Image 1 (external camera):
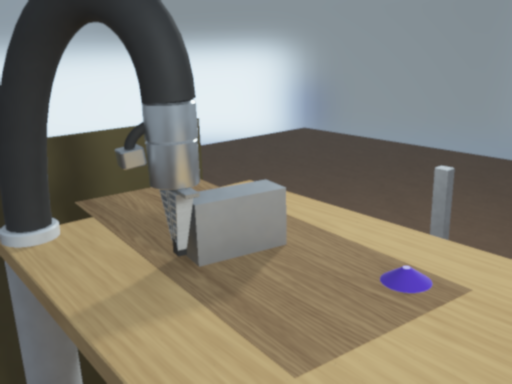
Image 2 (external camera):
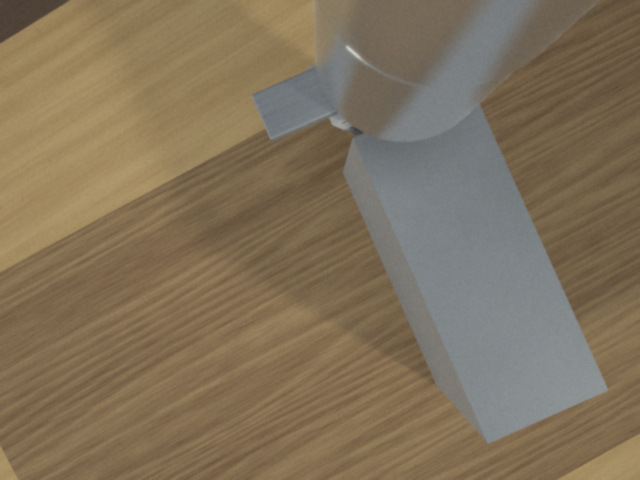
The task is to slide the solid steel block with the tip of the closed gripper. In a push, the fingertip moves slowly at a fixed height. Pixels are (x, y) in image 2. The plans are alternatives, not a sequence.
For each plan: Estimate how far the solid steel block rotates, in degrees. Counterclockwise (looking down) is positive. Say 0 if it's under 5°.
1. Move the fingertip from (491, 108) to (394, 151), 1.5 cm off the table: 30
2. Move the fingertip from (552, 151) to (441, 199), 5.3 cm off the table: 24
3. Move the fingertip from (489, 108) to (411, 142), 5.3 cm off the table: 23
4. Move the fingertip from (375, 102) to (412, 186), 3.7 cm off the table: 0
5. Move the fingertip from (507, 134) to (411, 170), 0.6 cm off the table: 30
